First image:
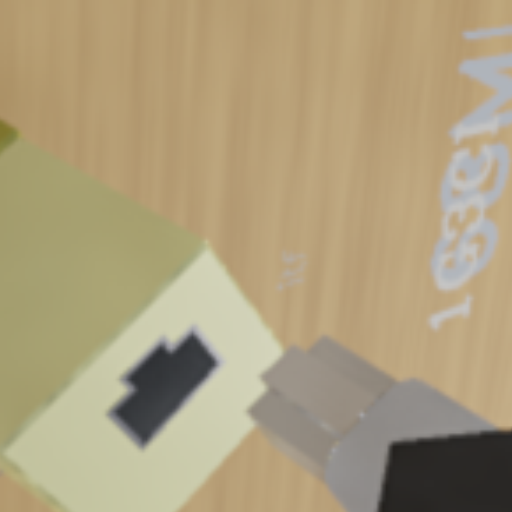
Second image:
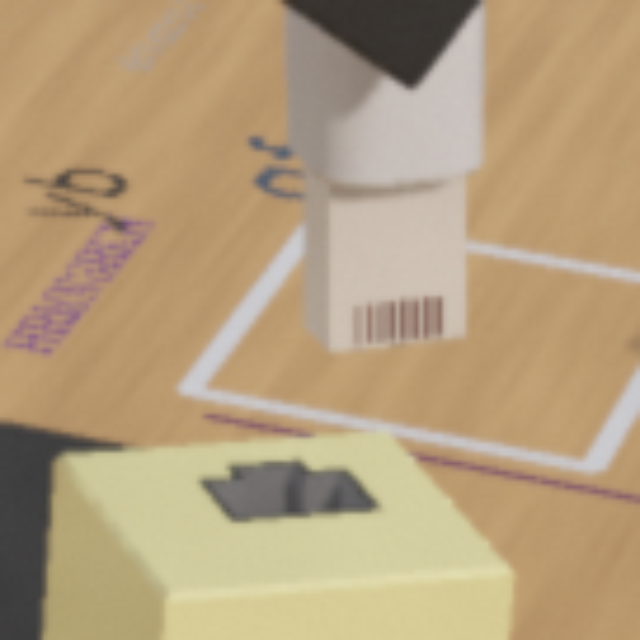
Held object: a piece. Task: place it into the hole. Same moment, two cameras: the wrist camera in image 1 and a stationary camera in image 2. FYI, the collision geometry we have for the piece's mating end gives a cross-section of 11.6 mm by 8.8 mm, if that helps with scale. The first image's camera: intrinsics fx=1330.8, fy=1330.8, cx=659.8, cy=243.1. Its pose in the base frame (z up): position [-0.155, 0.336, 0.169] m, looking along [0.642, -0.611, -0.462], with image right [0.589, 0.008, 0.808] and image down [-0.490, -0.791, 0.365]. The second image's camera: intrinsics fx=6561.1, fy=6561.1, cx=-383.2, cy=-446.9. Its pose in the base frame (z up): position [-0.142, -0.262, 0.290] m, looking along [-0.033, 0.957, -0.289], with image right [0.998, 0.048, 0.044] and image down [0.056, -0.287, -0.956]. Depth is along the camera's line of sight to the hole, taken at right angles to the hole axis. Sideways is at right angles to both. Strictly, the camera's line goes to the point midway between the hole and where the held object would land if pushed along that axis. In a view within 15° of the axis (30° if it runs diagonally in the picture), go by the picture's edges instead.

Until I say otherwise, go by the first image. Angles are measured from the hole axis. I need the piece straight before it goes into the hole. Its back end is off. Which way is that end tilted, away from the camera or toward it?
Toward the camera.
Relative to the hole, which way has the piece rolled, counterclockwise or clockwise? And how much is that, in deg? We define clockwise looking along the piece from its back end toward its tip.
1° clockwise
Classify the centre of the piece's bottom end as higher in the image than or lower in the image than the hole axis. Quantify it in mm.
7.1 mm higher
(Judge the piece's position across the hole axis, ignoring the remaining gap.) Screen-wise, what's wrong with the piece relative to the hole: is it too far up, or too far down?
It's too far up on the screen.
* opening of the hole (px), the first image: [168, 387]
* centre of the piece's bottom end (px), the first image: [296, 388]
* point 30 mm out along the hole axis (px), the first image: [358, 511]
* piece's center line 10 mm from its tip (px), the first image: [355, 428]
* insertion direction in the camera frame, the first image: [-0.81, -0.37, 0.46]
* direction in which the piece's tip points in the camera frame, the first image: [-0.76, -0.36, 0.54]
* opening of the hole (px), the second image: [290, 495]
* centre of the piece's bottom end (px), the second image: [383, 332]
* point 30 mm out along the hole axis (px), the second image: [317, 155]
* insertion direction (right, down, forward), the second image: [-0.04, 0.96, 0.29]
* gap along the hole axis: 13.8 mm
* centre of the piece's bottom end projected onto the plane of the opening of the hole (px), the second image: [370, 487]
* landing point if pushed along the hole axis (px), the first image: [212, 337]
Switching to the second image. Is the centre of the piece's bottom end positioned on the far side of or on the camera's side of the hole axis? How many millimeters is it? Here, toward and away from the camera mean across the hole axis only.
3.1 mm to the far side
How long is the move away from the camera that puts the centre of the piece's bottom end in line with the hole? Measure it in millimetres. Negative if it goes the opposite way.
-3.1
